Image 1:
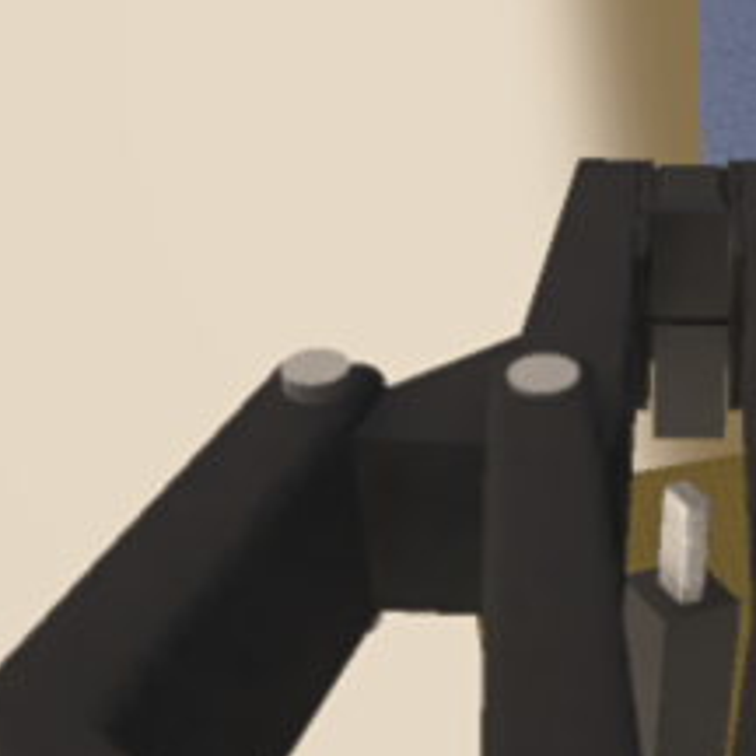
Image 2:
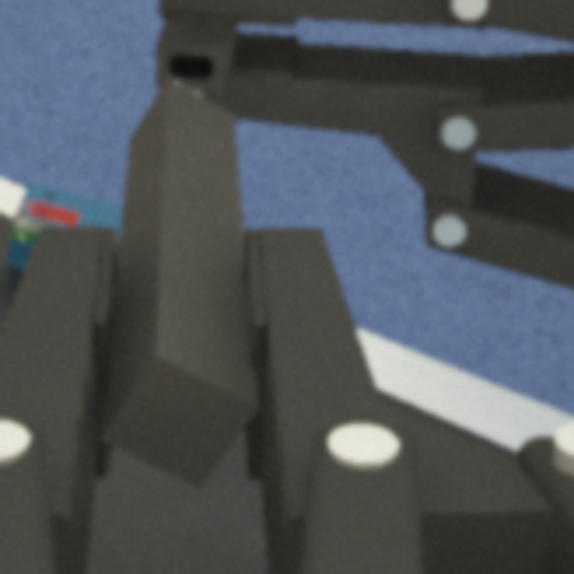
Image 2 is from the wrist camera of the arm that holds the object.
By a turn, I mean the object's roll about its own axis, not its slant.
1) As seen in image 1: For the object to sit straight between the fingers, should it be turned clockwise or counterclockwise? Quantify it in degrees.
clockwise, 30 degrees
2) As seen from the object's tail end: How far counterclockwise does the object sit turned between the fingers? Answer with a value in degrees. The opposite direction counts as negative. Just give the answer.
-30
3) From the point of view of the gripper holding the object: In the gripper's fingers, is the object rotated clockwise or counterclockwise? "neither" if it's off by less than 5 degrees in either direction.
clockwise
